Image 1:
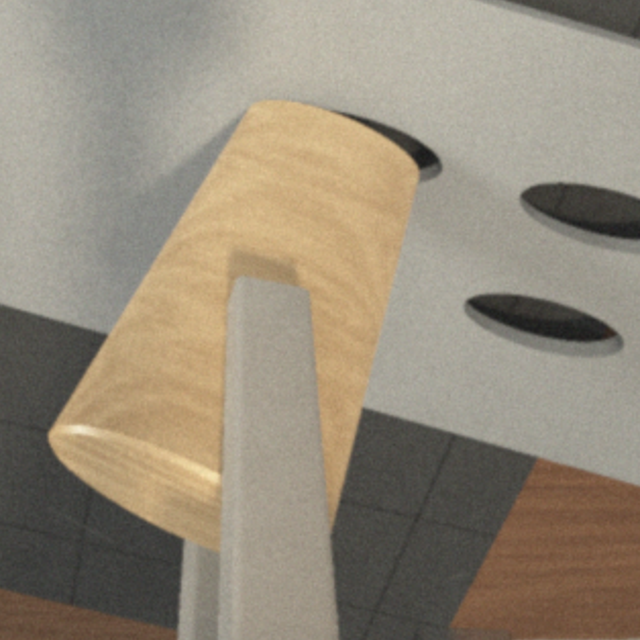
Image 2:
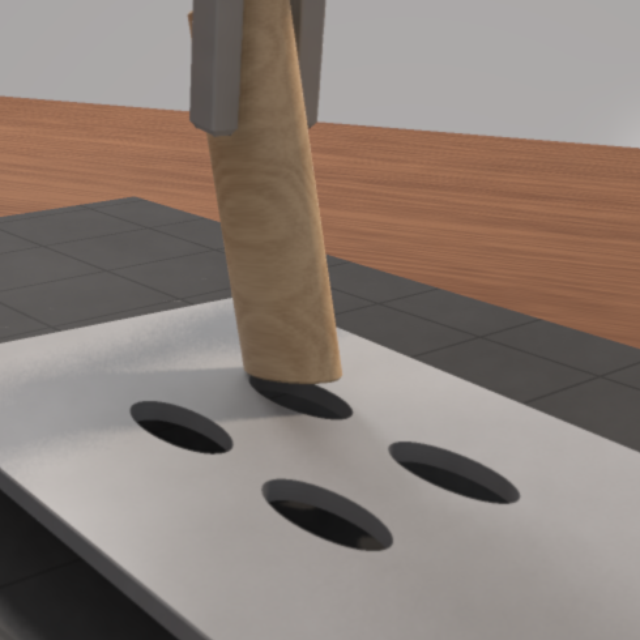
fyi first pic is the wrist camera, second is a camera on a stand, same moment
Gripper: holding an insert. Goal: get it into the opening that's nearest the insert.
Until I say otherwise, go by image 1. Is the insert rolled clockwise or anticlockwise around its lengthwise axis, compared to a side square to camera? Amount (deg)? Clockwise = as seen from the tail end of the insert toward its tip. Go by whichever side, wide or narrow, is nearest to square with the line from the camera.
2° anticlockwise

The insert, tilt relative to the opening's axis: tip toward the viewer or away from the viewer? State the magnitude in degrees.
1° away

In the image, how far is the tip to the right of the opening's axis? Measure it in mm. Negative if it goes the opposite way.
-4.9

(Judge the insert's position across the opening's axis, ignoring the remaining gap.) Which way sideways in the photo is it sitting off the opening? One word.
left

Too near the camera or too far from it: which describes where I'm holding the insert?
Too near the camera.

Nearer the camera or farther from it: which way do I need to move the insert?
Farther from it.

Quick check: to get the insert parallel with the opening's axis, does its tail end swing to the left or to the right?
Right

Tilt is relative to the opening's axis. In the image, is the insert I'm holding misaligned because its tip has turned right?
Yes
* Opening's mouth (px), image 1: (355,146)
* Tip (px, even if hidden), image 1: (332,142)
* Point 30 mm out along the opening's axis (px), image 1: (353,235)
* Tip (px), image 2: (291,374)
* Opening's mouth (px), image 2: (299,395)
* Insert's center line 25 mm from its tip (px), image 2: (276,274)
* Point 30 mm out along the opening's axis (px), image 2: (297,277)
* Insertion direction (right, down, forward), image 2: [-0.01, 0.94, 0.34]
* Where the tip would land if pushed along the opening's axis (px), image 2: (292,387)
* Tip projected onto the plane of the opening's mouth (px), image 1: (333,133)

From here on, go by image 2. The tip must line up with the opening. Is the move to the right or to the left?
Right

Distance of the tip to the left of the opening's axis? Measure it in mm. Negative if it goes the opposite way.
1.7
